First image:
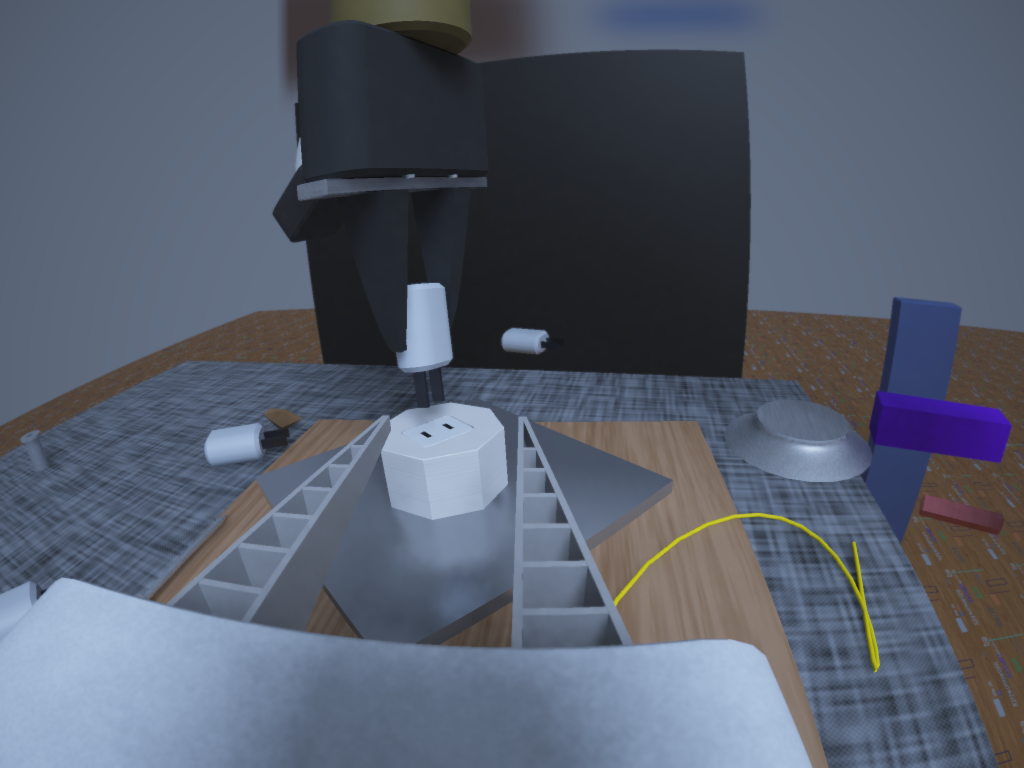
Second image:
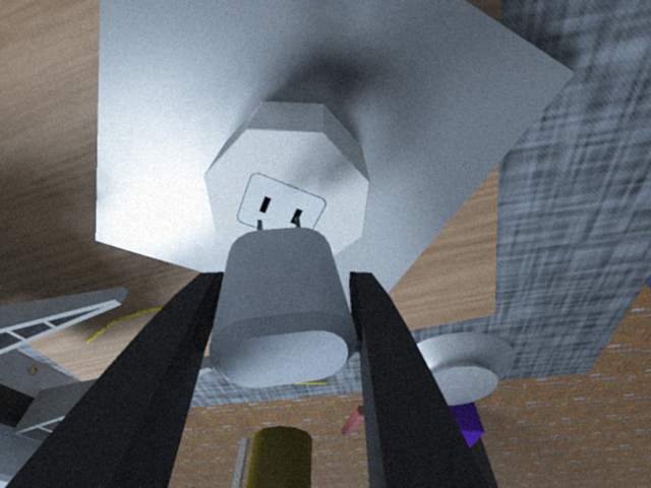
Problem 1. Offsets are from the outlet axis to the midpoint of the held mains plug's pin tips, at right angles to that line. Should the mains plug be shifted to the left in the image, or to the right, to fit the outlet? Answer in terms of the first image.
It should be shifted to the right.

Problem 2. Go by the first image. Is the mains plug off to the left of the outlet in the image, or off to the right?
It's off to the left.

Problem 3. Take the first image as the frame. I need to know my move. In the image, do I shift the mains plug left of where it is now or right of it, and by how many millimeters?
Right of it, 1.2 mm

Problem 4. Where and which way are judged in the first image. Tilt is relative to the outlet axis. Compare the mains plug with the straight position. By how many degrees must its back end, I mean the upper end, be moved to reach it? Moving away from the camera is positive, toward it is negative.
-11°

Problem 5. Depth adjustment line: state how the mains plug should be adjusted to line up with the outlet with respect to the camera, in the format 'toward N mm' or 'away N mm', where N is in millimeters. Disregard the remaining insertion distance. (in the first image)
toward 2.1 mm
